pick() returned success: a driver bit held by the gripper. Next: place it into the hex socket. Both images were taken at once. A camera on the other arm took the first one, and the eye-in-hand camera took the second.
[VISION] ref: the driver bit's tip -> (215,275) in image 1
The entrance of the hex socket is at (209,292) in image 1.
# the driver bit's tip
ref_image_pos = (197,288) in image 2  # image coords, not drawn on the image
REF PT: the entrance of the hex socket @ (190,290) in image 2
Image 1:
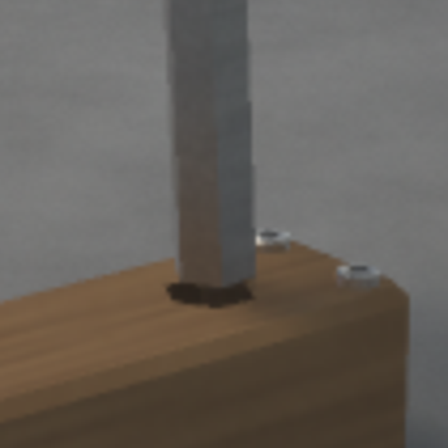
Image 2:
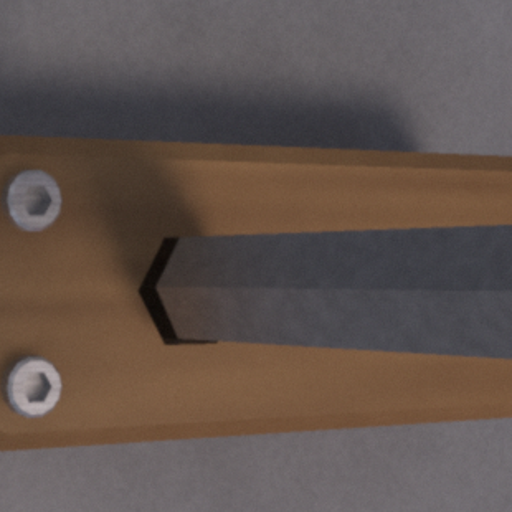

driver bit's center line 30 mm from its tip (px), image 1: (206,25)
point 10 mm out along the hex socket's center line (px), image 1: (211,208)
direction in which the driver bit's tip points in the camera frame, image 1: [0.04, 0.97, 0.22]
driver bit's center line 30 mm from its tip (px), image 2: (481,291)
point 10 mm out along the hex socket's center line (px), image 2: (260,293)
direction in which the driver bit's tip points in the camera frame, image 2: [-0.51, 0.02, 0.86]
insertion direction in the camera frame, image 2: [-0.43, 0.01, 0.90]
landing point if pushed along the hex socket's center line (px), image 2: (185,287)
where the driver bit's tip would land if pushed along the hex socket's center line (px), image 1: (215,291)
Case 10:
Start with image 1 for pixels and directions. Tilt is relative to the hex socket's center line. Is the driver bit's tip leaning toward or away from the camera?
It's leaning away from the camera.
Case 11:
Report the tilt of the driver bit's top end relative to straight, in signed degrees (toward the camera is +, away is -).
+4°
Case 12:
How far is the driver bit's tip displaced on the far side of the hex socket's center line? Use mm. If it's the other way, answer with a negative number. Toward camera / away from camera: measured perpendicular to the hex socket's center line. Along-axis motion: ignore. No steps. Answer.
0.2
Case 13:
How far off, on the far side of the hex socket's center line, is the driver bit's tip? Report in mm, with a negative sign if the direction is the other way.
0.2
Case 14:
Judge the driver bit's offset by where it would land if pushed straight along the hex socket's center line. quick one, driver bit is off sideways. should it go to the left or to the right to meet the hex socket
to the left
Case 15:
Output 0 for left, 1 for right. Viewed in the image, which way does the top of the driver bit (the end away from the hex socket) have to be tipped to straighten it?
1
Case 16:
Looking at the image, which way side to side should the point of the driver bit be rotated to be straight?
Left
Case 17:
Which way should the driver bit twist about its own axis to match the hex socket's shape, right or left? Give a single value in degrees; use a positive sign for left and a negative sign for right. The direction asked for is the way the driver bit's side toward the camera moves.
-2
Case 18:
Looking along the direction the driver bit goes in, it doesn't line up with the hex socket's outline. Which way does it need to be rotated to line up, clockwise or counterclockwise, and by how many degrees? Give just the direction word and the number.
counterclockwise 2
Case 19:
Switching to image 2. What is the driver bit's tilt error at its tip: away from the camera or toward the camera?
The tip is off by 5° toward the camera.
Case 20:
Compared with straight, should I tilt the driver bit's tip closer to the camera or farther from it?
Farther from the camera.
